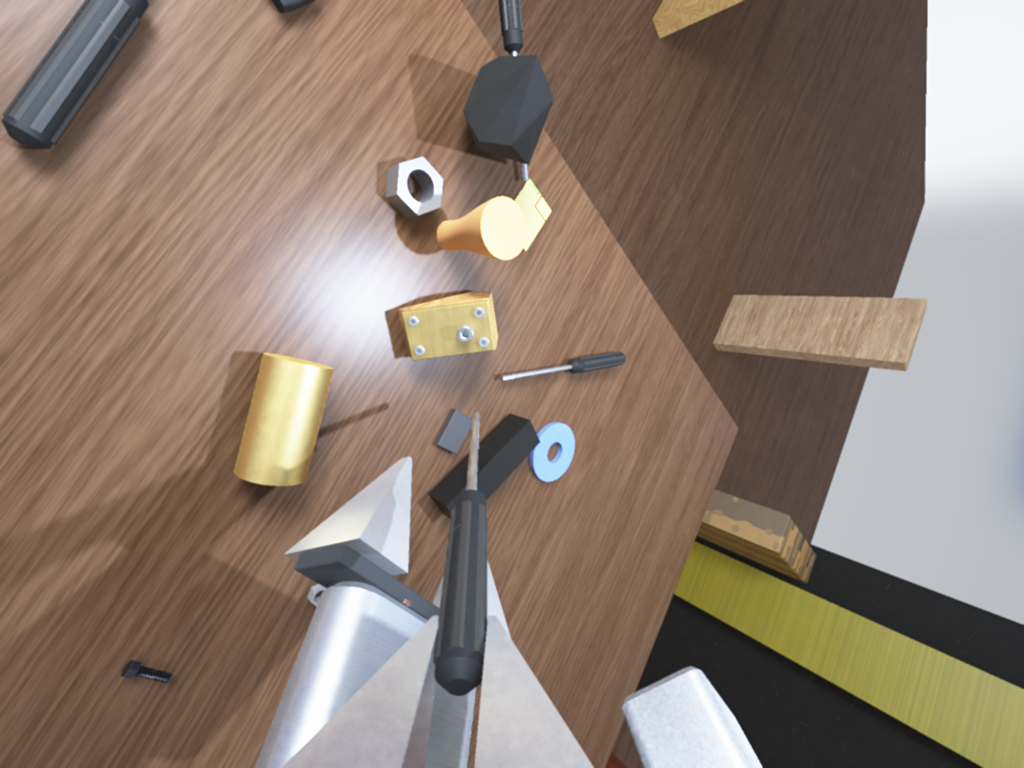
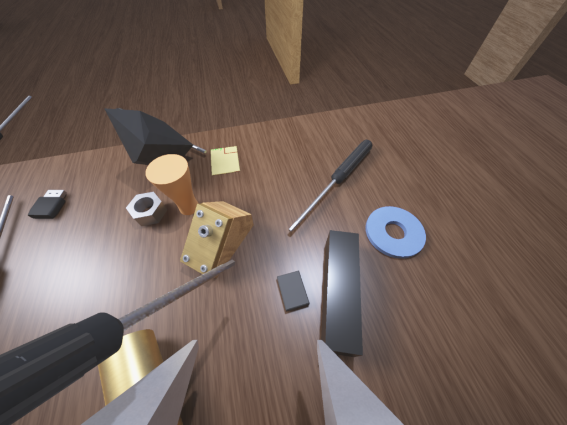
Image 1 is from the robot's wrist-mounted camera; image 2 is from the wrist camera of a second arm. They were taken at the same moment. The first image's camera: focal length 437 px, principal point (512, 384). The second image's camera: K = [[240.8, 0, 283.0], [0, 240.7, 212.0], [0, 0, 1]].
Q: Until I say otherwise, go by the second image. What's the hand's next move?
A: Tilt the gripped driver's rear end 4° away from the camera, pivoting on its leading end. Roll it 8° counterclockwise, as seen from its rear end. Move the gripped driver 24.3 mm up in the image and 29.0 mm away from the camera. Then slide it straight in.
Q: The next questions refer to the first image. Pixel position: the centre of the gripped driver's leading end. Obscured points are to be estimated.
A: (476, 414)
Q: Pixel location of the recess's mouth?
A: (465, 334)
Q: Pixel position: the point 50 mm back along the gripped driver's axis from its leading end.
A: (472, 467)
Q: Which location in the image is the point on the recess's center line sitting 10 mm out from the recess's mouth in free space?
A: (463, 339)
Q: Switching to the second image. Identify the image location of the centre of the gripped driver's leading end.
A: (232, 262)
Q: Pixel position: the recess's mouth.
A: (203, 231)
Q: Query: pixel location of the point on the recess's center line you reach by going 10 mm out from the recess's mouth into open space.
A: (193, 234)
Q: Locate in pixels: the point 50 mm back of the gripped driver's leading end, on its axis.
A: (168, 298)
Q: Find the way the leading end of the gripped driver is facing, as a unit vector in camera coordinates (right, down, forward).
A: [0.26, -0.06, 0.96]
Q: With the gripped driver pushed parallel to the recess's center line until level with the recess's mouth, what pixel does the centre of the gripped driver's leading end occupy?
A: (250, 253)
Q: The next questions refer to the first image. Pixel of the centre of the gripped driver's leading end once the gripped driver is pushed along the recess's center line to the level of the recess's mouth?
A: (479, 398)
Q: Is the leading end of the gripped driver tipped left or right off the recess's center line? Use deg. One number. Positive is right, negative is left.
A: -3
